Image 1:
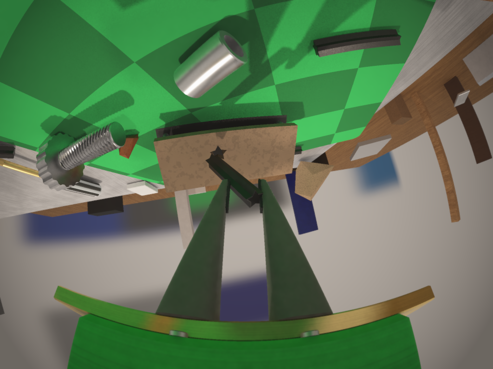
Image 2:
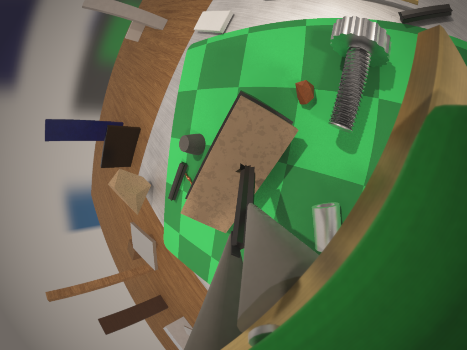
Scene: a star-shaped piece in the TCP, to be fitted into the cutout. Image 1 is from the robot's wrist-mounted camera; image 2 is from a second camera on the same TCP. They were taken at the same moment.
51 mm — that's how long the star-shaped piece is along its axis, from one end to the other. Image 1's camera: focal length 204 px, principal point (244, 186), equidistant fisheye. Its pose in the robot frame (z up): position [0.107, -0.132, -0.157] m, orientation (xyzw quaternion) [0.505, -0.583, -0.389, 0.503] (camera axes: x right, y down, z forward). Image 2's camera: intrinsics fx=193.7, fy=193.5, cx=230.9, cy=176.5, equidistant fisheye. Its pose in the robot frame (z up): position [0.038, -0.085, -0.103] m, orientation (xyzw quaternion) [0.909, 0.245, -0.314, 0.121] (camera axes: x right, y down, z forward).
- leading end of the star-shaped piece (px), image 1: (212, 160)
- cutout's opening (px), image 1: (218, 153)
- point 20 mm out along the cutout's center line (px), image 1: (223, 167)
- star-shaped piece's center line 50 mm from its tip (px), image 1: (253, 197)
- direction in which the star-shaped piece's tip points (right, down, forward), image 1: [-0.51, -0.44, 0.74]
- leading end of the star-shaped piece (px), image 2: (248, 170)
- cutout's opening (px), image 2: (244, 170)
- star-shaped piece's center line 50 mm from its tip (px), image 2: (241, 243)
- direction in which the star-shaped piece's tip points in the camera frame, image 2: [0.12, -0.70, 0.71]
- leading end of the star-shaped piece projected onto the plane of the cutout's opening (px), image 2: (248, 164)
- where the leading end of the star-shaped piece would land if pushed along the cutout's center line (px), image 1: (210, 154)

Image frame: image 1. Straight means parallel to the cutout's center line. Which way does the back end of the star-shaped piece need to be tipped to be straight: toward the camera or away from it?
The back end needs to be tipped away from the camera.

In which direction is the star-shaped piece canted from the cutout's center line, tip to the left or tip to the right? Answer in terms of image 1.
left

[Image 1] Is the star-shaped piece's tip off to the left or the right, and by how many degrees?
The left, 16°

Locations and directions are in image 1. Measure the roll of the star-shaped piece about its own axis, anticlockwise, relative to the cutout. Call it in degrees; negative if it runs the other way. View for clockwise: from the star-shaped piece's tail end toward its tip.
0

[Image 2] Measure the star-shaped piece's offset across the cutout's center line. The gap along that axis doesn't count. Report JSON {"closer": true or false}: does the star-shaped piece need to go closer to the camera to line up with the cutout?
{"closer": false}

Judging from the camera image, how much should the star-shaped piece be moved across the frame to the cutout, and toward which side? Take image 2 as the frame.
2.8 mm toward the left

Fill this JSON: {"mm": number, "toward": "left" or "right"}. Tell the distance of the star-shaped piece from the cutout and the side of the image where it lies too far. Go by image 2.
{"mm": 2.8, "toward": "right"}
